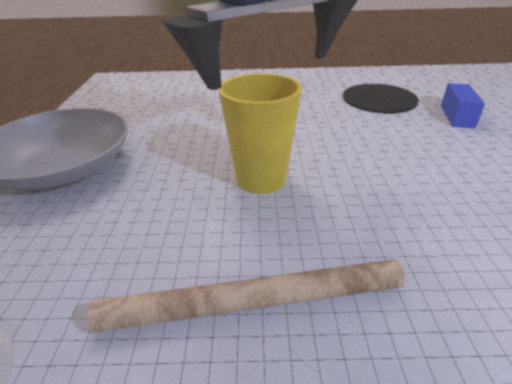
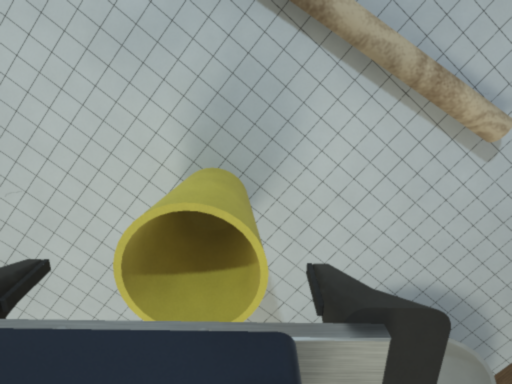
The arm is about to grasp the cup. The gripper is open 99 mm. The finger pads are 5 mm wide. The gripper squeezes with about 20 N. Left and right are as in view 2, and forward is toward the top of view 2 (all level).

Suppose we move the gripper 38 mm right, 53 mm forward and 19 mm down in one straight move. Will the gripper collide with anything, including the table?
No.

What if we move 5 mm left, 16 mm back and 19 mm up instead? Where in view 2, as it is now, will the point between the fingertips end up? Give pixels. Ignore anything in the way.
(158, 335)

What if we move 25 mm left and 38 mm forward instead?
(101, 173)

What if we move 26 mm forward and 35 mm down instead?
(190, 176)

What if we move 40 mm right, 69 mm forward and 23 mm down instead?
(282, 79)
